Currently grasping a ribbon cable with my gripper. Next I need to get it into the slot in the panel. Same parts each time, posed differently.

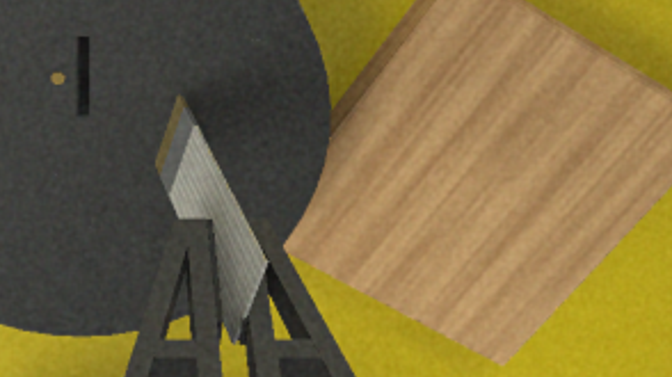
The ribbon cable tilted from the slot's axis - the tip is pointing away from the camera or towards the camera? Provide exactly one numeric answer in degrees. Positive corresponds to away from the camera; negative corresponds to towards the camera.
-1
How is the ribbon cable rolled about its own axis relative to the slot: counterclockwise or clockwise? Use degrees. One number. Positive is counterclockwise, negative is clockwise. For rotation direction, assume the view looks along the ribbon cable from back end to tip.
-16
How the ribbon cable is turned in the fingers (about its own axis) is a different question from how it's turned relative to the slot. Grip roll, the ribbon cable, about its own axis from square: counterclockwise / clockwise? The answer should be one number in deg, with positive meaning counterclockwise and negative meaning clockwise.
-16
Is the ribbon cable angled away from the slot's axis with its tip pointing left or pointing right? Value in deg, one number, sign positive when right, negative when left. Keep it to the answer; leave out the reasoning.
-9
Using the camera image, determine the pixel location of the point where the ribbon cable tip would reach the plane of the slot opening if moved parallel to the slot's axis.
[168, 128]

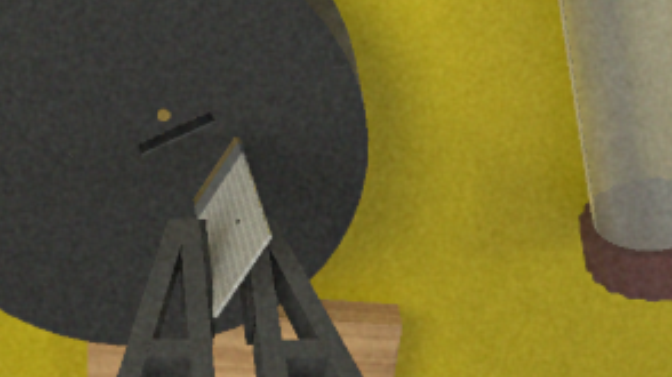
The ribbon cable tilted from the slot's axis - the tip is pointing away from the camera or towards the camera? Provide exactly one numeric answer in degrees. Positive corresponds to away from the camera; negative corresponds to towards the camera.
15
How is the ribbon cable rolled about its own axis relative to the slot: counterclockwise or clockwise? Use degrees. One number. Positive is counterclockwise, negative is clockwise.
29
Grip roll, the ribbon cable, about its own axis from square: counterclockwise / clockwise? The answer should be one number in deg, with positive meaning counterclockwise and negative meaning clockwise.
-31
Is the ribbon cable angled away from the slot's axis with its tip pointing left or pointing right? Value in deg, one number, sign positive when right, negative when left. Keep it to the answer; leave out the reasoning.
-4
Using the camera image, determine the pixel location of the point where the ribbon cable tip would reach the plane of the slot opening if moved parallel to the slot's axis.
[216, 160]

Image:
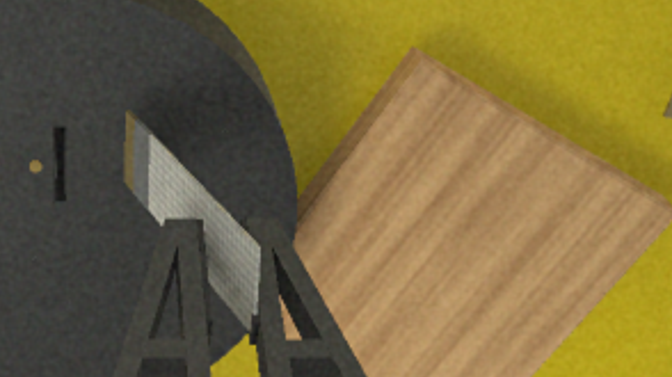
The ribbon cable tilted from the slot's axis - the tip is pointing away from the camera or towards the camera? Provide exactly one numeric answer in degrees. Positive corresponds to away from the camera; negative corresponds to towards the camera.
1
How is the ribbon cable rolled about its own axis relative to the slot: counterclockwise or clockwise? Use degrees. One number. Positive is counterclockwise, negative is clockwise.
0
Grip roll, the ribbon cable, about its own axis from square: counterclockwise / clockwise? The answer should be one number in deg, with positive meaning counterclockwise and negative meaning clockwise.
0
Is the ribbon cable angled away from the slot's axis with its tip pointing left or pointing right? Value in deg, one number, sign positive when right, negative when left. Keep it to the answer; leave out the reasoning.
-18
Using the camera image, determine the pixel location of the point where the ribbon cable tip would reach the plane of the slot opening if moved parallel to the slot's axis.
[126, 138]

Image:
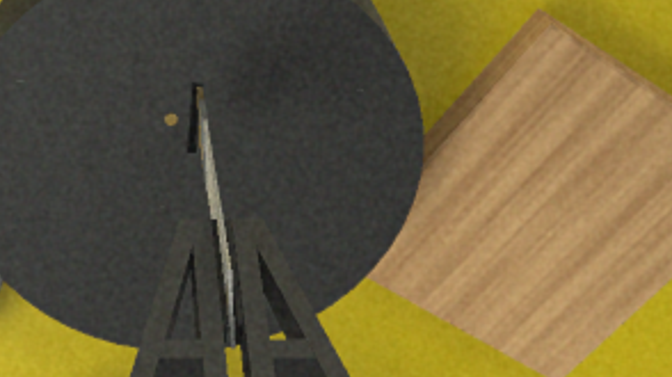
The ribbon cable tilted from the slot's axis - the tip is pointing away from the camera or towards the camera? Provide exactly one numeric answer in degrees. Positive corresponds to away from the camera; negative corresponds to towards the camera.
0
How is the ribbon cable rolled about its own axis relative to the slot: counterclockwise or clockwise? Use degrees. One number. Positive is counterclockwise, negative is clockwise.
7
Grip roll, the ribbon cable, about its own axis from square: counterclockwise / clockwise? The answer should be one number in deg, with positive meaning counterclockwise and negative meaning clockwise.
6
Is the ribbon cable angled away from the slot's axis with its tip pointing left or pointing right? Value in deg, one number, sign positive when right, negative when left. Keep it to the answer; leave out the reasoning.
0
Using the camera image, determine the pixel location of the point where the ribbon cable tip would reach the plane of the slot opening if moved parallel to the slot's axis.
[197, 97]

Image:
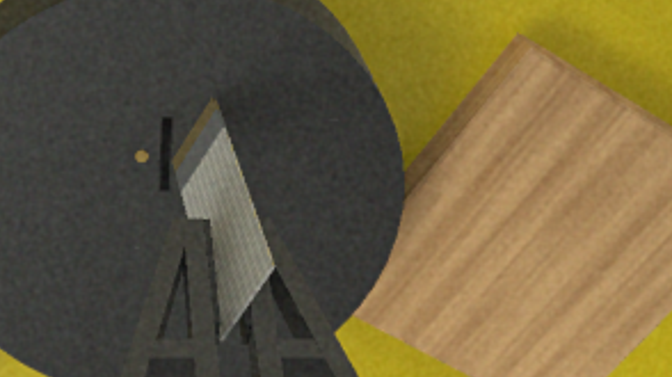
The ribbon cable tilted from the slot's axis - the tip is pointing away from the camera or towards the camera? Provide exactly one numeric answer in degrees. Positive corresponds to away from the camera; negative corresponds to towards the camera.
-1
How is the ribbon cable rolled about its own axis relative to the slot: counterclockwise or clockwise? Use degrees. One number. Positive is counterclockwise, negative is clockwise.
-28
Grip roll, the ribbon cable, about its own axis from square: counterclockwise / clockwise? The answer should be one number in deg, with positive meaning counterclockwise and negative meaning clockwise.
-28
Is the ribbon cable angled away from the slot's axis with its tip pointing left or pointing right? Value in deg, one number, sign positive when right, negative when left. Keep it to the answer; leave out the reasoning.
-3
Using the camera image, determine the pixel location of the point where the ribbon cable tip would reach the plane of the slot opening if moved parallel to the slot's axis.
[193, 129]

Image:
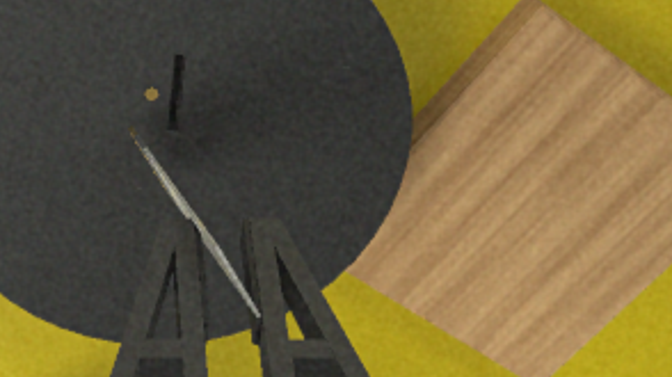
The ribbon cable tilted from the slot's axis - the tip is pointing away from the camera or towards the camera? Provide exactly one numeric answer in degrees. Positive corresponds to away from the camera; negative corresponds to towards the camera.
8
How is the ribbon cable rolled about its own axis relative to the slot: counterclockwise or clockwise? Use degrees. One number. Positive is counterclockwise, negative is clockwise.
33
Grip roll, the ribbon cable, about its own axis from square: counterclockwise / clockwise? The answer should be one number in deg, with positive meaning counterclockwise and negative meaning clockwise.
30
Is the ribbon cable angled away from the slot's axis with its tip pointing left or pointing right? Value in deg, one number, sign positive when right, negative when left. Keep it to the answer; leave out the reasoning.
-11
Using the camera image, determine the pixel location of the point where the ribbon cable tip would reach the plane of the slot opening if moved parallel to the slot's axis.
[147, 149]
